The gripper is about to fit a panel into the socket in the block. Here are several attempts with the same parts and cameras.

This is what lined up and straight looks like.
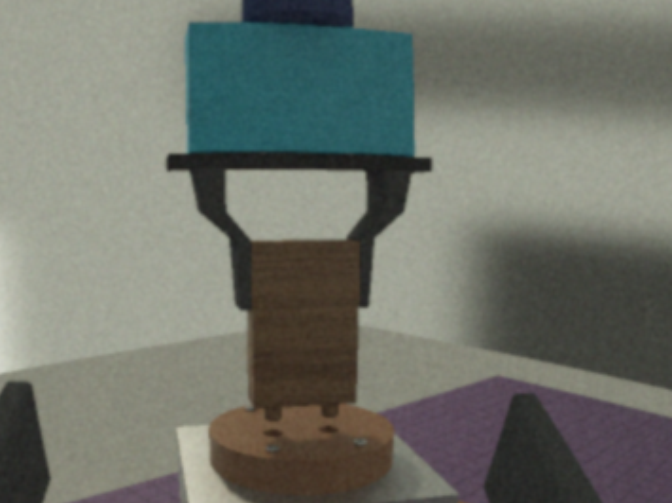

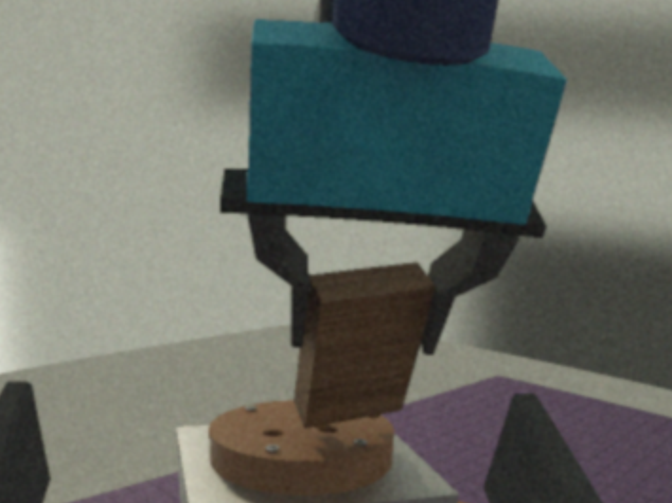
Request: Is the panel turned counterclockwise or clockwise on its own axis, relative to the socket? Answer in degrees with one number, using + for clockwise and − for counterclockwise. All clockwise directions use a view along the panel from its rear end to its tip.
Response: -6

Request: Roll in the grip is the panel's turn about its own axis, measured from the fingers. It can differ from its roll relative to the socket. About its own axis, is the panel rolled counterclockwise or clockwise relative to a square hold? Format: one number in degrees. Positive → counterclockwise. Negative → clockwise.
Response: 17

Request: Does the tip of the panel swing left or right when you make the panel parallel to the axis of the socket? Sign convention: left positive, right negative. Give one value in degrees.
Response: -5

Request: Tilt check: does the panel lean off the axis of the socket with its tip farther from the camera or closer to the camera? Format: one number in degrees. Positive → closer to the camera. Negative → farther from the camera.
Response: -31
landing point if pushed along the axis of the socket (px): (345, 429)
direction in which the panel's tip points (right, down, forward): [-0.02, 0.67, 0.75]
